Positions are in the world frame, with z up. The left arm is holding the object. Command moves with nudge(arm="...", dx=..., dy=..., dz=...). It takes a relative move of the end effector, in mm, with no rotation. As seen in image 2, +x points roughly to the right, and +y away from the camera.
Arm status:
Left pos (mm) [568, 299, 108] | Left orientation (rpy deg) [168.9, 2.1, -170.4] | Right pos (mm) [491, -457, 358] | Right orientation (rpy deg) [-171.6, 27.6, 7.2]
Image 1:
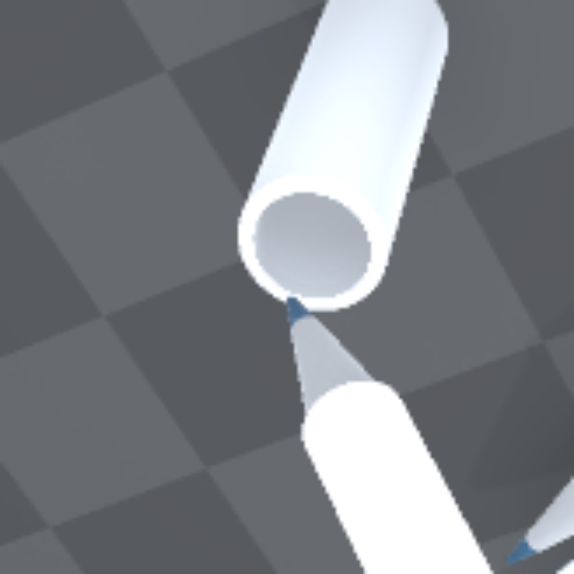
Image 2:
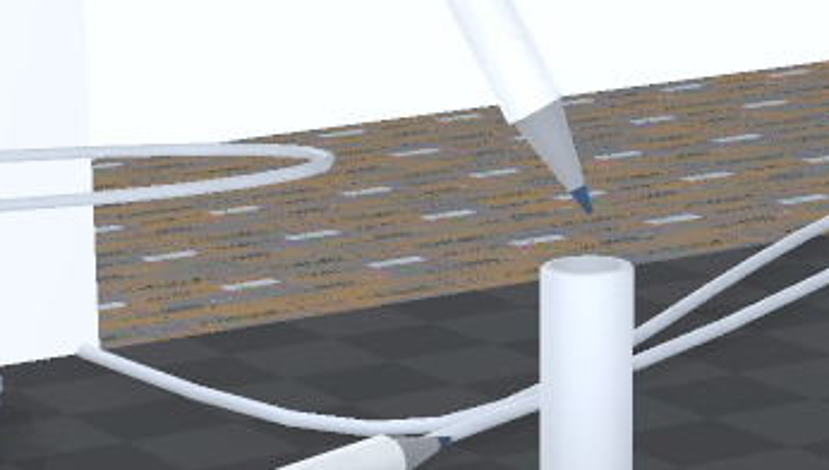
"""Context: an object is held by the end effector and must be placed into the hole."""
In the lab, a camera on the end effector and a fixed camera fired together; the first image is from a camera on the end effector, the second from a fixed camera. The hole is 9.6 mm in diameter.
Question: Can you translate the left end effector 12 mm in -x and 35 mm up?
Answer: nudge(arm="left", dx=-12, dy=0, dz=35)
